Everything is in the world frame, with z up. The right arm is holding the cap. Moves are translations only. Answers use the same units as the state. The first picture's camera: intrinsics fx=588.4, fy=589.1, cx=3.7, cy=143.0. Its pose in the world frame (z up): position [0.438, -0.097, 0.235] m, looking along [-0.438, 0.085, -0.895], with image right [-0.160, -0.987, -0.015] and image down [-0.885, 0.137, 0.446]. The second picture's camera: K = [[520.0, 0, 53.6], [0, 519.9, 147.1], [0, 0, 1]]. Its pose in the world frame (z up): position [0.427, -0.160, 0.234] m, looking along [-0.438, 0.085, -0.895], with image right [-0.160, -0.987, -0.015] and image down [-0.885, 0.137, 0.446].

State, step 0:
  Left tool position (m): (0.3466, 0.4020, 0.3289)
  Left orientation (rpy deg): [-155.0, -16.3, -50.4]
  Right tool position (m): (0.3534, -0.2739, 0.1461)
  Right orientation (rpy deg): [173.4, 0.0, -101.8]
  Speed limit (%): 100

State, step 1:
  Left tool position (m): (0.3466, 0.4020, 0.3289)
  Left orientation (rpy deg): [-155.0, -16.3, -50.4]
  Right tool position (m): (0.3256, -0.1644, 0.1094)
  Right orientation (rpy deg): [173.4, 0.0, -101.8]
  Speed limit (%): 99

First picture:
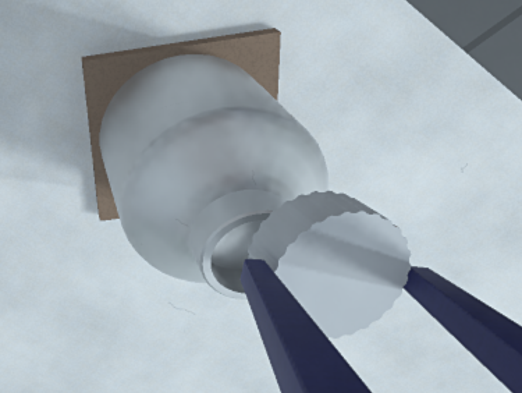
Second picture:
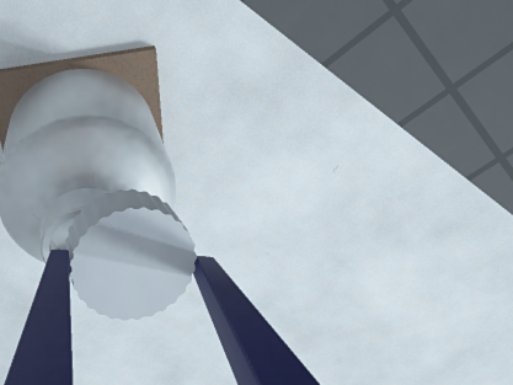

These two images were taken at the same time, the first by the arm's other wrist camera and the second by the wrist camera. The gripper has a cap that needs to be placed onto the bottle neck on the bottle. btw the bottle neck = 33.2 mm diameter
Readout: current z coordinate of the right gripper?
0.1094 m
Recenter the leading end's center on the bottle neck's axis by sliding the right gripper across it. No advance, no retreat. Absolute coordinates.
(0.3187, -0.1528, 0.1094)
